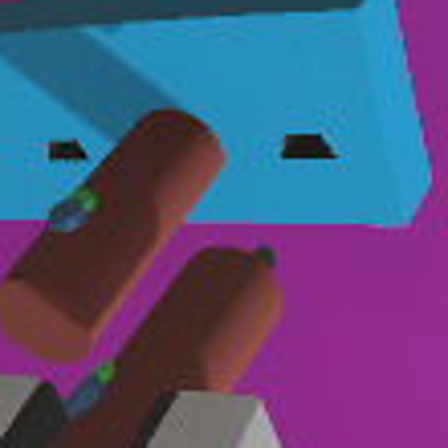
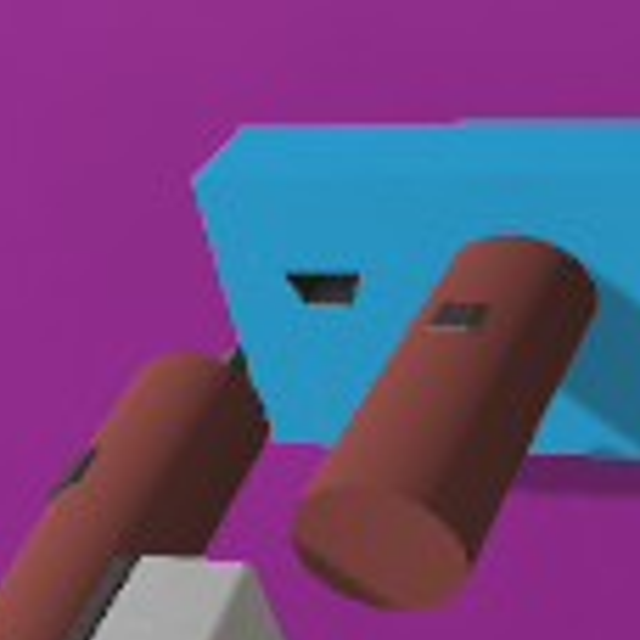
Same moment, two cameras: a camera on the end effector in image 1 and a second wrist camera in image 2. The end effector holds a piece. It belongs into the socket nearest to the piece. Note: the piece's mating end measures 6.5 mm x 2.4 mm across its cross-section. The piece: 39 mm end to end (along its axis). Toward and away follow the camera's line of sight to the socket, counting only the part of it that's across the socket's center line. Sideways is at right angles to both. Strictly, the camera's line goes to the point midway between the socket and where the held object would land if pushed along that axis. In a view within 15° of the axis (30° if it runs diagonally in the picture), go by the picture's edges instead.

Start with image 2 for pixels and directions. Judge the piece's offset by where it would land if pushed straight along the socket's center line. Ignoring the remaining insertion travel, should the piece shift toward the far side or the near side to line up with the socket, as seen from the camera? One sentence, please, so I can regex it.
It should shift toward the far side.
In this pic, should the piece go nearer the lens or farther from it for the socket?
Farther
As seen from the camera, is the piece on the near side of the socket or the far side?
near
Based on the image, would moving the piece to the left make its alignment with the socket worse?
Yes
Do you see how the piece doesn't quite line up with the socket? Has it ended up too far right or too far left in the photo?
It's ended up too far left.
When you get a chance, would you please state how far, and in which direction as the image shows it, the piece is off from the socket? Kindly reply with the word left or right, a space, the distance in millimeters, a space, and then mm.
left 2.7 mm
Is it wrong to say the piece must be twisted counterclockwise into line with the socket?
Yes
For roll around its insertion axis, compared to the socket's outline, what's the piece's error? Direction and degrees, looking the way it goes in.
Counterclockwise 29.2°
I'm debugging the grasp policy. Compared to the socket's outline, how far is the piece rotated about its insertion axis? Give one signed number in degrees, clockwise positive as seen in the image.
-29.2°
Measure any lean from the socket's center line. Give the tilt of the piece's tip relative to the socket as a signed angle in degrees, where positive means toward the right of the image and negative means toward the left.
-2.4°
